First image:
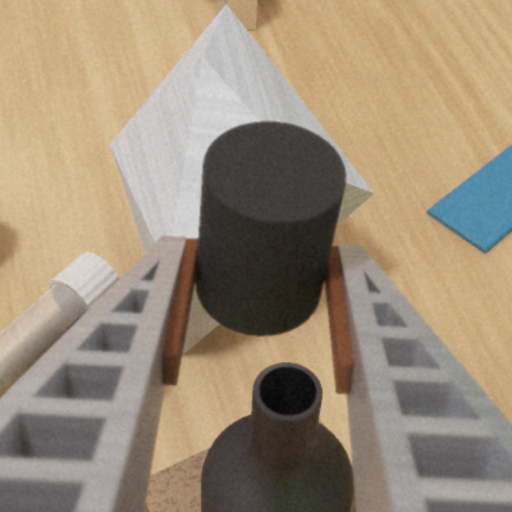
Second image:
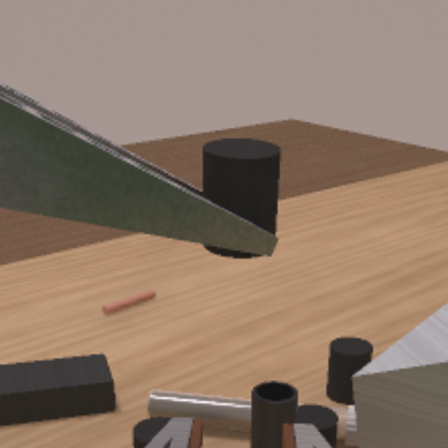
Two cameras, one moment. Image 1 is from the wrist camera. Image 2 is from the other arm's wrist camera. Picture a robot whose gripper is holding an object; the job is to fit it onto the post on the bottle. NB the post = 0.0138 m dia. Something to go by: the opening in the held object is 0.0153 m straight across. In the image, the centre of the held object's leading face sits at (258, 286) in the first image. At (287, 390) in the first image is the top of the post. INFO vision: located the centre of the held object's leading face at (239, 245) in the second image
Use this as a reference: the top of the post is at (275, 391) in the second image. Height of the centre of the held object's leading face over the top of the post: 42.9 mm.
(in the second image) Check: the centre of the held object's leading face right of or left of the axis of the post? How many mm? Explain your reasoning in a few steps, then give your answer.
Bottom at (239, 245), post at (275, 391)
Gap along the axis ≈ 42.9 mm
Pushed straight on, it lands at (237, 386)
Its miss has a component of 37.4 px left
Scale that way ≈ 3.37 px/mm
Offset = 37.4 / 3.37 = 11.1 mm
Answer: 11.1 mm left
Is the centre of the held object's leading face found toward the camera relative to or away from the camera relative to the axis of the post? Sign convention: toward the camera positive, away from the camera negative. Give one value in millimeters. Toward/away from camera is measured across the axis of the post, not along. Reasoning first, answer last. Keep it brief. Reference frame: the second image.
The second image: bottom at (239, 245), post at (275, 391)
The first image: bottom at (258, 286), post at (287, 390)
Let g be the gap along the axis, d the offset away from the second image's camera, and s the offset to the right in the second image
s ≈ -11.1 mm
In the second image it looks 38.9 mm out along the axis: 0.88 g + 0.47 d + 0.01 s = 38.9
In the first image it looks -6.3 mm across the axis (right is positive): -0.94 d + 0.35 s = -6.3
Solving: g = 43.0 mm, d = 2.6 mm
Answer: -2.6
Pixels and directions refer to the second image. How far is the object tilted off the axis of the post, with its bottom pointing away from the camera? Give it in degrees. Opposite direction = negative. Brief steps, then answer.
If it were straight, the object would be seen about 72° from end-on
It's seen about 69° from end-on
Its upper end leans 72 - 69 = 3° toward the camera, so its bottom points away from the camera
Answer: 3
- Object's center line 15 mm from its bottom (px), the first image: (267, 220)
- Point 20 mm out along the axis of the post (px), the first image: (294, 329)
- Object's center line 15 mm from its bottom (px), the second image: (240, 189)
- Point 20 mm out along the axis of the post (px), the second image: (277, 328)
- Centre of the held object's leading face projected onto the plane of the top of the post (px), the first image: (249, 428)
